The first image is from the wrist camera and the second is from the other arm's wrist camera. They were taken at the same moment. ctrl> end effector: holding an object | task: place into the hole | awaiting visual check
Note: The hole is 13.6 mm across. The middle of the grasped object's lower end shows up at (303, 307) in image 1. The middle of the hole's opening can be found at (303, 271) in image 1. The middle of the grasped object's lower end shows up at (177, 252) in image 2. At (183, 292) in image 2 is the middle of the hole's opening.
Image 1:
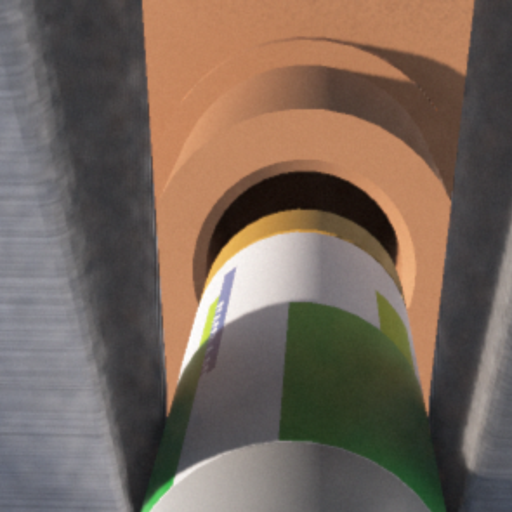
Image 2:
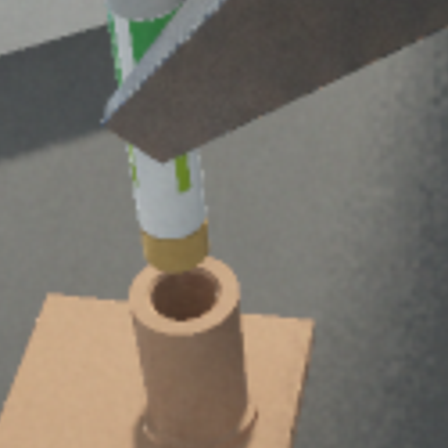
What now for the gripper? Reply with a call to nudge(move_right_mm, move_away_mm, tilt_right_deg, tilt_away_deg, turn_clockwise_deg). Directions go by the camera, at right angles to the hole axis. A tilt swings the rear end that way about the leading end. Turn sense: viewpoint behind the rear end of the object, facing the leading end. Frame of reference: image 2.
nudge(0.3, 0.0, 0, 0, 0)
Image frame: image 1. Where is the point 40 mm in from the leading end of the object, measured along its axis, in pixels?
(296, 474)
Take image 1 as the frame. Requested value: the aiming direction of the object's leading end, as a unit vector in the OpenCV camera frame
[0.06, -0.28, 0.96]
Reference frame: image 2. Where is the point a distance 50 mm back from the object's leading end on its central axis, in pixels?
(149, 40)
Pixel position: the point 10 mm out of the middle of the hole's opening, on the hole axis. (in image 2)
(179, 257)
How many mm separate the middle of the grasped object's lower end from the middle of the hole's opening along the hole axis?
11.3 mm
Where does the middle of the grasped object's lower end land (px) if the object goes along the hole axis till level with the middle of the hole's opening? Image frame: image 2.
(182, 292)
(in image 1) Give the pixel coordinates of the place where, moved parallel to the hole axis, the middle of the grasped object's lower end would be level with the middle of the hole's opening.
(303, 275)
